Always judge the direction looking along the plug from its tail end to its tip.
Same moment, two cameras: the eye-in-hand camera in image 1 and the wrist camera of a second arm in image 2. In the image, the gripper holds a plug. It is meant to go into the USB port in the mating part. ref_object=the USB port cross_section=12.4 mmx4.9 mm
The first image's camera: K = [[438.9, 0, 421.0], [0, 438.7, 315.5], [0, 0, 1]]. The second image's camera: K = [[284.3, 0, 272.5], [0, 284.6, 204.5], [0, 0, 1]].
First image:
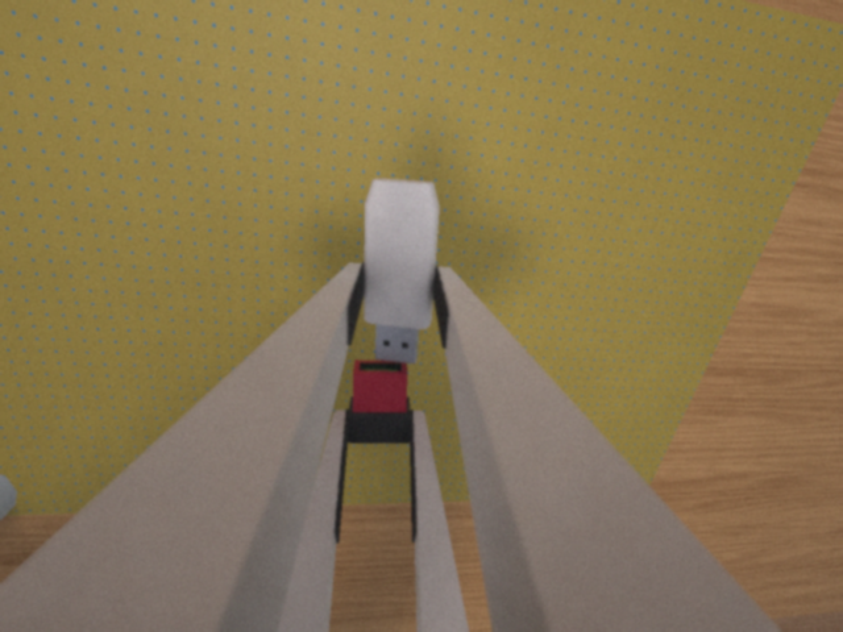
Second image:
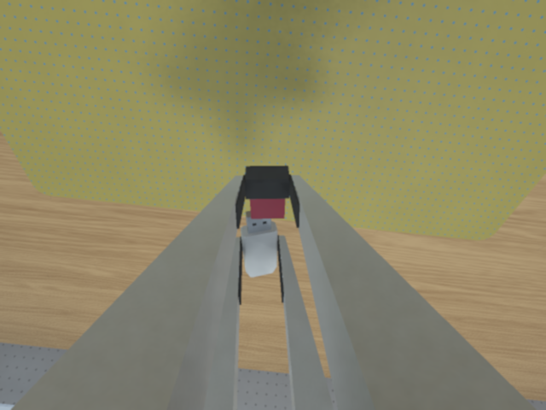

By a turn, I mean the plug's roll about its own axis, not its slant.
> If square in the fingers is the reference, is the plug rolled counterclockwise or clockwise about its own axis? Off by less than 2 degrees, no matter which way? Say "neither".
Clockwise
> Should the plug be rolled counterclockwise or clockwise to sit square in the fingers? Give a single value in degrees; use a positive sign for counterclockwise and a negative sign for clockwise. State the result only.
11
